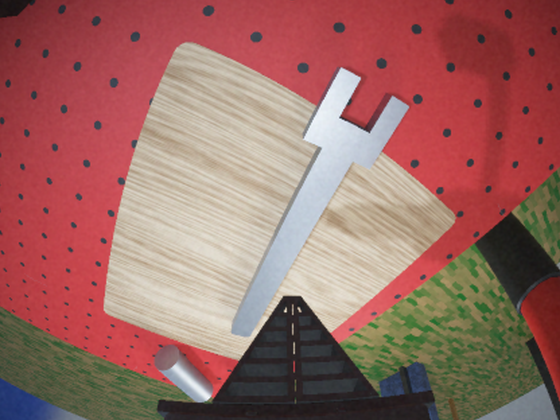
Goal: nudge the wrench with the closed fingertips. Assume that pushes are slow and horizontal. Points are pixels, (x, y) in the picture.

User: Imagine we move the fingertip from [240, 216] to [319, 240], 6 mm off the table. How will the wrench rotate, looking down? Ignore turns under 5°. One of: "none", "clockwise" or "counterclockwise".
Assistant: counterclockwise
